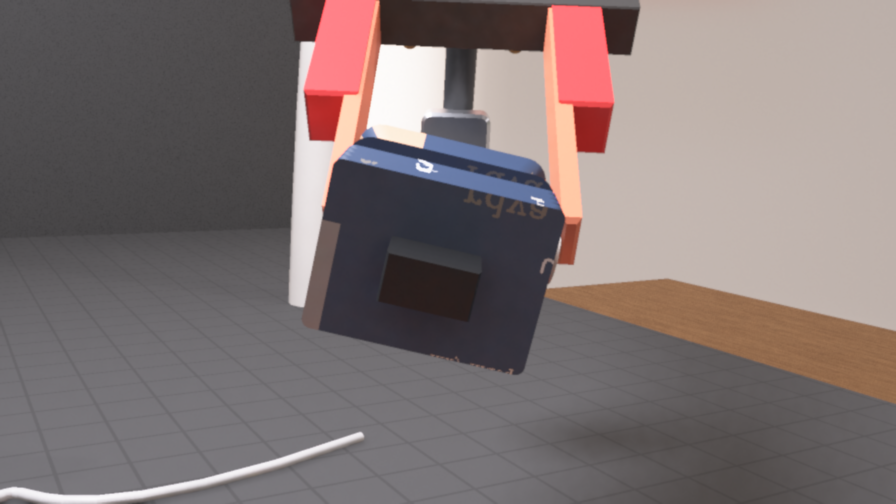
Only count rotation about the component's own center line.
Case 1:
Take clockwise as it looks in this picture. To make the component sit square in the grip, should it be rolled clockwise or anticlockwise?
Anticlockwise
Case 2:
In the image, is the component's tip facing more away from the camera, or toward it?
Toward
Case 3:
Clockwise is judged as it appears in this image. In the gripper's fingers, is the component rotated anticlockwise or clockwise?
Clockwise
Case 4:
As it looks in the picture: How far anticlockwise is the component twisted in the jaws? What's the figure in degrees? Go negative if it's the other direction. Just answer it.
-11
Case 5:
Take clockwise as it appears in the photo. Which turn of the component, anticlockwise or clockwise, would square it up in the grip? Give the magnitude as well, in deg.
11° anticlockwise
